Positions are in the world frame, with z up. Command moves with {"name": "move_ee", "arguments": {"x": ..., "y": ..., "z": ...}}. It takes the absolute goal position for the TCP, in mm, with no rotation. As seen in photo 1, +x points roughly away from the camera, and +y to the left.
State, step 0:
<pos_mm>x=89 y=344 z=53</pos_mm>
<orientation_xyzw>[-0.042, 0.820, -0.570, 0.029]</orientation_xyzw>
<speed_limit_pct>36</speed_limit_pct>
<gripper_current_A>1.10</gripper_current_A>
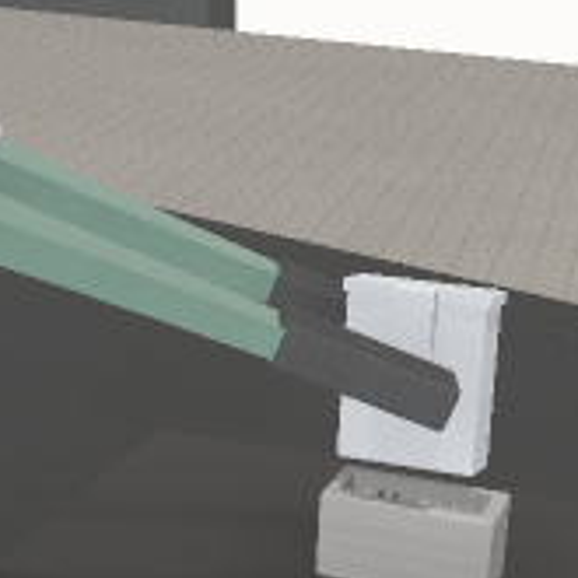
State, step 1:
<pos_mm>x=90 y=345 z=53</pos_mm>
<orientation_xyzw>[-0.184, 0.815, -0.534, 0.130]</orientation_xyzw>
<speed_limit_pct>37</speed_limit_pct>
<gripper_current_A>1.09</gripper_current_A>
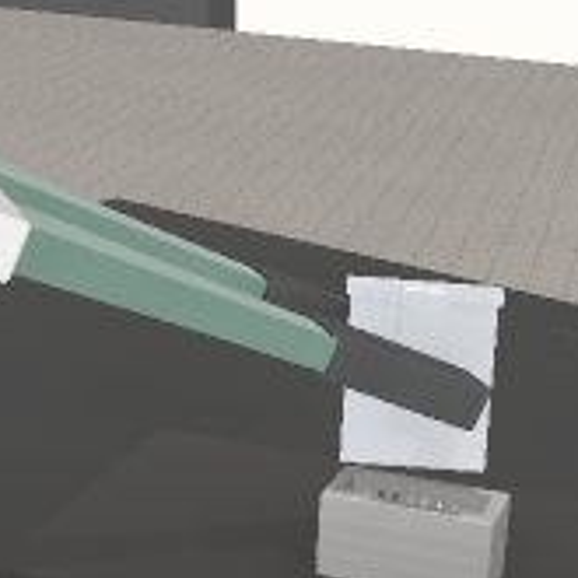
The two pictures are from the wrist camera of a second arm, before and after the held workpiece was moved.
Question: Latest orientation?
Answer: [-0.184, 0.815, -0.534, 0.130]
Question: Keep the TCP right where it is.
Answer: {"name": "move_ee", "arguments": {"x": 90, "y": 345, "z": 53}}
